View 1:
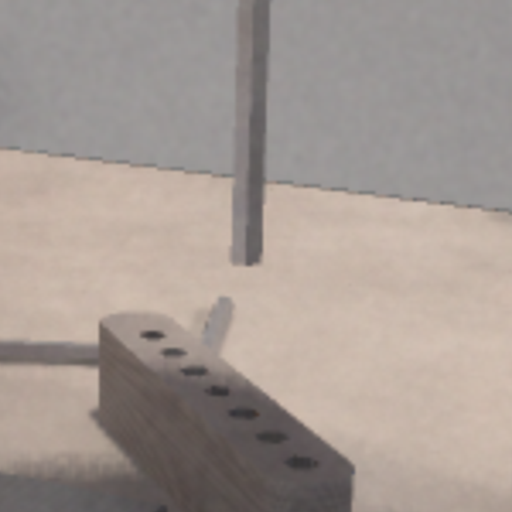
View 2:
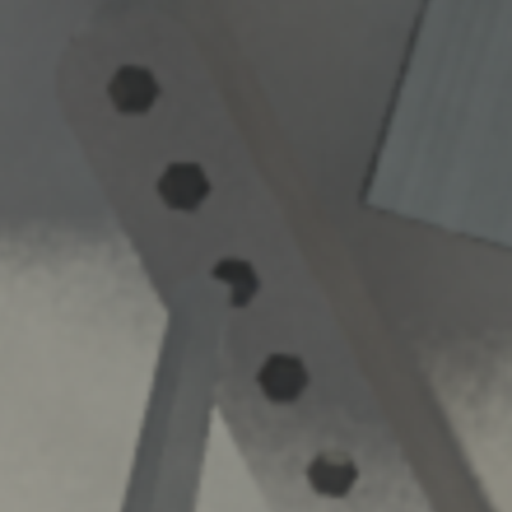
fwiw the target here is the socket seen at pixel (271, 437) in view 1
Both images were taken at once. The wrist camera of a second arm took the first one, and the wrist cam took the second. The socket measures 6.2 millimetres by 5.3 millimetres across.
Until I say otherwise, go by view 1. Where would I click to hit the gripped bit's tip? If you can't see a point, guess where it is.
(246, 262)
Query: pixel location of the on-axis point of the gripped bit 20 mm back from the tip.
(250, 143)
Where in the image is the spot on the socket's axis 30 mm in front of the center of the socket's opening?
(279, 270)
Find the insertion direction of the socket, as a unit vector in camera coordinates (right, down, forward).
[-0.03, 0.96, 0.28]
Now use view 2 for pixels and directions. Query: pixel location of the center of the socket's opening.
(183, 186)
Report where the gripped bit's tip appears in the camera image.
(202, 298)
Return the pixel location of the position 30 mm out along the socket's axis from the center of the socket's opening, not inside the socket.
(144, 305)
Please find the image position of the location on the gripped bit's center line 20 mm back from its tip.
(179, 413)
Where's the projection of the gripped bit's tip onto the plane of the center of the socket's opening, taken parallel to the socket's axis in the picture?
(234, 176)
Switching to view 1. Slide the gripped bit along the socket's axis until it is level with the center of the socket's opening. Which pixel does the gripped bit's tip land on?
(238, 437)
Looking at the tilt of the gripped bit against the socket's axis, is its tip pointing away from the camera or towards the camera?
Towards
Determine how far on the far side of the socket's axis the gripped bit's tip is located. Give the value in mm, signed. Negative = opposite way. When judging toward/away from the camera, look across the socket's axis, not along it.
-1.0
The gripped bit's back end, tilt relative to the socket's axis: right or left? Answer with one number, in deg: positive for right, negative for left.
-1
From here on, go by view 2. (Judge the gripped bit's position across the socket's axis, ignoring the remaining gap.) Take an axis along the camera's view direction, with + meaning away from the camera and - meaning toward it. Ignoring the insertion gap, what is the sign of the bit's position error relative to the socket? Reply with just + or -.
-
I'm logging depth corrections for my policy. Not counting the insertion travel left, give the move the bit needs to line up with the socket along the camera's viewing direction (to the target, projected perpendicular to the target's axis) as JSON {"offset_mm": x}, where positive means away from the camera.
{"offset_mm": 2.7}
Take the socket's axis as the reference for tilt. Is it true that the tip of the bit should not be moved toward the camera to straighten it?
Yes
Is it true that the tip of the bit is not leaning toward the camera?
No
